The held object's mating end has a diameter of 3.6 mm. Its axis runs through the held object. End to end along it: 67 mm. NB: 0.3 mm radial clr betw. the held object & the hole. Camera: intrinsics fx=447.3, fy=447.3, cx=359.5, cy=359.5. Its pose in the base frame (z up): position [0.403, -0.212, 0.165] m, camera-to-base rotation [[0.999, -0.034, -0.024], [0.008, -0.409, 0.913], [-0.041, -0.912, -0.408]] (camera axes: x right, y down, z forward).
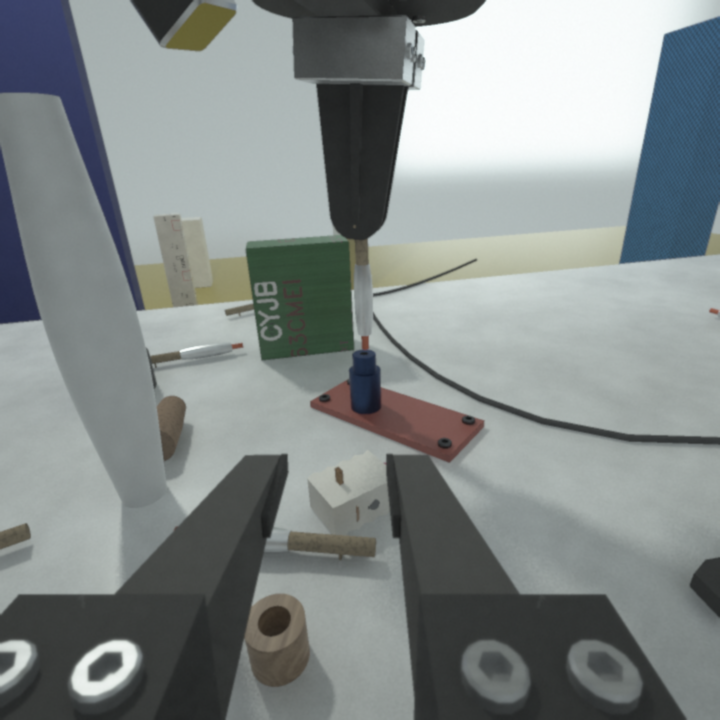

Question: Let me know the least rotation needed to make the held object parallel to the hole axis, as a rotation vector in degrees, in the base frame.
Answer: [0, 0, 0]

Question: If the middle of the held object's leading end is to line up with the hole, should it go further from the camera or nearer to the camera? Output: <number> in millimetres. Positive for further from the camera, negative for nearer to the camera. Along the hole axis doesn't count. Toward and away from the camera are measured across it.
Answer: 0.4

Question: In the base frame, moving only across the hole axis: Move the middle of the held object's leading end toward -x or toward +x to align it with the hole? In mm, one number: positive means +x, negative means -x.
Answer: -0.8

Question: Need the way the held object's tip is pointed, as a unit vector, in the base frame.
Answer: [0.00, 0.00, -1.00]

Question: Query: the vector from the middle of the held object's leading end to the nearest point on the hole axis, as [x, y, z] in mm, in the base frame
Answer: [-0.8, 0.4, 0.0]

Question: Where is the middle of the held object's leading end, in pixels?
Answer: (365, 348)

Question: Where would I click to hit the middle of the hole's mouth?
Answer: (364, 353)

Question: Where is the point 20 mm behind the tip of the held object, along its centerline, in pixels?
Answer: (363, 307)

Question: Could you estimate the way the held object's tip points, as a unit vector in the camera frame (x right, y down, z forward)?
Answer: [0.04, 0.91, 0.41]

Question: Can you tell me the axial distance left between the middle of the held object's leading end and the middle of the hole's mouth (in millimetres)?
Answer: 2.8

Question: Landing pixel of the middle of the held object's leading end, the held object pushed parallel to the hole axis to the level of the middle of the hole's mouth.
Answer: (365, 353)

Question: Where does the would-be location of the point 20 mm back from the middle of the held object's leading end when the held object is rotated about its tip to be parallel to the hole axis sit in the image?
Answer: (363, 307)
